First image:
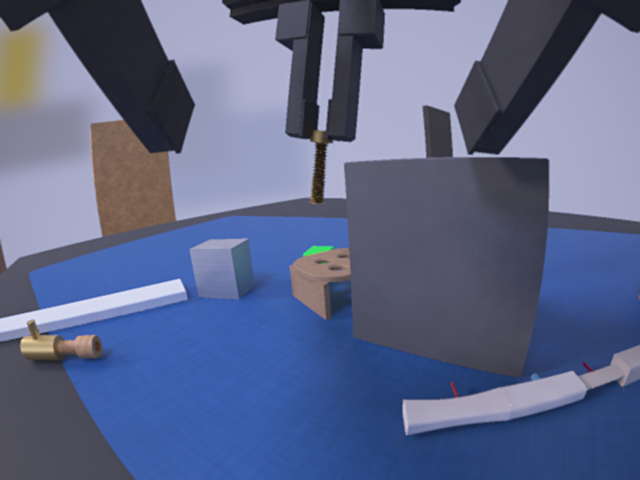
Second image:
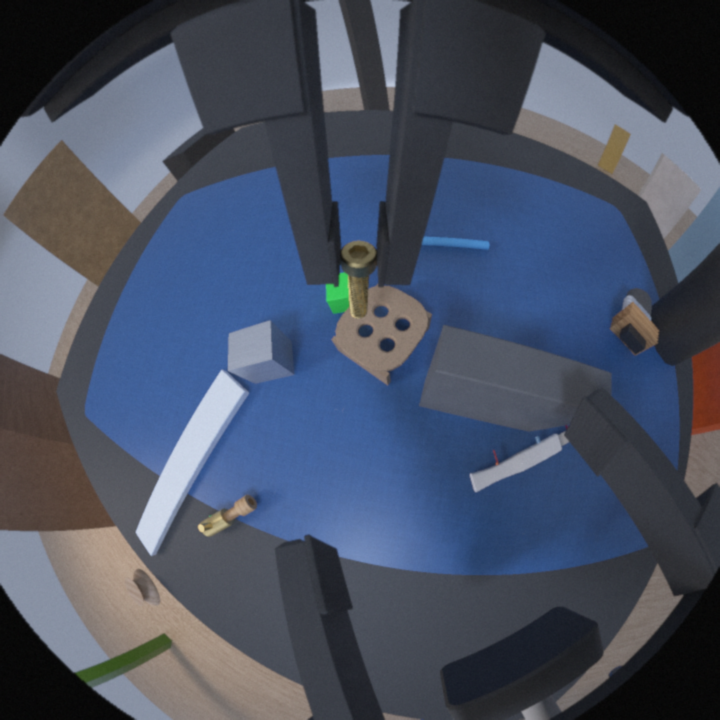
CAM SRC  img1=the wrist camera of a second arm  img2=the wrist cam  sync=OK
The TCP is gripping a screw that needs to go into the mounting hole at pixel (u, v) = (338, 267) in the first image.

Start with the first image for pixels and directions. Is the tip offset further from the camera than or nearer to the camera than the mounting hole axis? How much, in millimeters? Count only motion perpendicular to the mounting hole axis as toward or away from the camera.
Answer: further, 6.0 mm
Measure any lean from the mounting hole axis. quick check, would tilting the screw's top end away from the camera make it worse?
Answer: no
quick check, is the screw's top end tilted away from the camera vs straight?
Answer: no
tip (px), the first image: (316, 203)
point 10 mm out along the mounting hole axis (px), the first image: (337, 249)
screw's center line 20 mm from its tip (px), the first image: (319, 166)
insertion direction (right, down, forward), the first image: [0.08, 0.97, 0.23]
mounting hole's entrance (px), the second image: (387, 343)
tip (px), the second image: (358, 311)
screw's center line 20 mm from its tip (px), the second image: (358, 285)
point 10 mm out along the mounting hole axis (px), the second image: (386, 336)
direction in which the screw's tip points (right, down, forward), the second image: [0.01, 0.32, 0.95]
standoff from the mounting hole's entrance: 35.1 mm
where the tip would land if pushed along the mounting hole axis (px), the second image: (368, 341)
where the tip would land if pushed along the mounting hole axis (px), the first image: (321, 264)
